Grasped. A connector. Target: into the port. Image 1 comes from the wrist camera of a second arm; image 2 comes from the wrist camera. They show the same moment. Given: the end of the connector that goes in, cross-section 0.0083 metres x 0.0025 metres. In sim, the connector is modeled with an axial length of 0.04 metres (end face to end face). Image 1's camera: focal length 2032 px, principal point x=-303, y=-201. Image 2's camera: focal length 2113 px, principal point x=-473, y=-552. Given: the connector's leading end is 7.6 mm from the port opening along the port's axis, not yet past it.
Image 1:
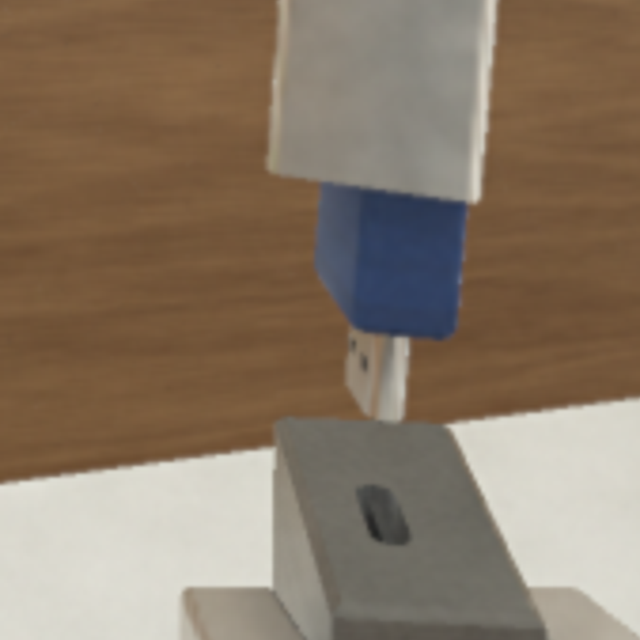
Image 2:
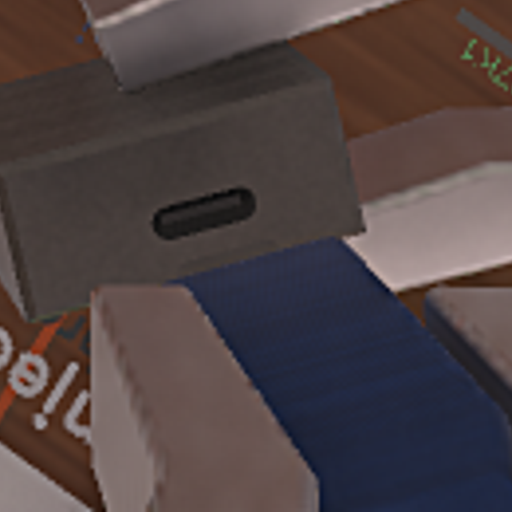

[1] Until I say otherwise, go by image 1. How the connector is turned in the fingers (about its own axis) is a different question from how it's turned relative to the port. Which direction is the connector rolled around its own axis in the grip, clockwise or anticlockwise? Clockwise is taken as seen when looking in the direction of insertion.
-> anticlockwise
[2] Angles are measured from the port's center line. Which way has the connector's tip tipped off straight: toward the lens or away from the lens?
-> Toward the lens, by 5°.
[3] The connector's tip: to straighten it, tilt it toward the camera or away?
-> Away, by 5°.
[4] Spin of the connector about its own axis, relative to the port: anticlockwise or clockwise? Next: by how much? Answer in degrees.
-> anticlockwise, 3°
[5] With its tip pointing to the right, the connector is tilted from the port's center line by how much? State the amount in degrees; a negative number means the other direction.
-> -3
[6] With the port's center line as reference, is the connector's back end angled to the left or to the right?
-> right
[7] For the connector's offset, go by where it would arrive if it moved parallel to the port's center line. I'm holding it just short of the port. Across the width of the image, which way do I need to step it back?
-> To the right.
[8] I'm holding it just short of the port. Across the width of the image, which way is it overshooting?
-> To the left.
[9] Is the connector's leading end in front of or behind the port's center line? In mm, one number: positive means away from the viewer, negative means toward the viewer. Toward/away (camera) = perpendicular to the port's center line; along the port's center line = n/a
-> 1.0
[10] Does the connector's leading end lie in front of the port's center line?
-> no
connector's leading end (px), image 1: x=373, y=403
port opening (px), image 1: x=382, y=514
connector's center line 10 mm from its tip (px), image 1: x=384, y=261
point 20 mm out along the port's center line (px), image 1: x=389, y=236
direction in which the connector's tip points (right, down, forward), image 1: [-0.06, 1.00, 0.07]
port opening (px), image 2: x=204, y=213
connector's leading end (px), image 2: x=228, y=265
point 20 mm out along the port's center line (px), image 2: x=310, y=330
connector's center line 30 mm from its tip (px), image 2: x=370, y=452
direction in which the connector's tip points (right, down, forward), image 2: [0.04, 0.01, 1.00]
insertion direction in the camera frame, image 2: [-0.05, -0.04, 1.00]
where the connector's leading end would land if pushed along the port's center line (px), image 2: x=192, y=224
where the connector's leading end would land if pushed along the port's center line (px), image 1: x=370, y=505
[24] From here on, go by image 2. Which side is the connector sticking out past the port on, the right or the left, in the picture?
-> left
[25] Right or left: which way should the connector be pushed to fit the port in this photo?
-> It should be pushed to the right.
